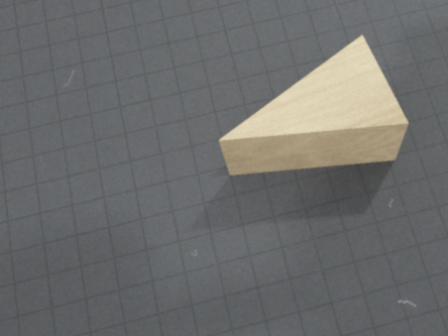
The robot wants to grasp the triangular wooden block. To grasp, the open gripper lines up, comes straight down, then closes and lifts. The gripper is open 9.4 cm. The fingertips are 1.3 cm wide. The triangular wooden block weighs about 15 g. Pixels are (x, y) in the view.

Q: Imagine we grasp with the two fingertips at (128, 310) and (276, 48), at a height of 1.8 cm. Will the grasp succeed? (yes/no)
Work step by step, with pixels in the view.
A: Way in: clear.
The fingers overlap it by 1.1 cm from their tips.
They only catch its edge, so the first finger pushes it aside.
Answer: no
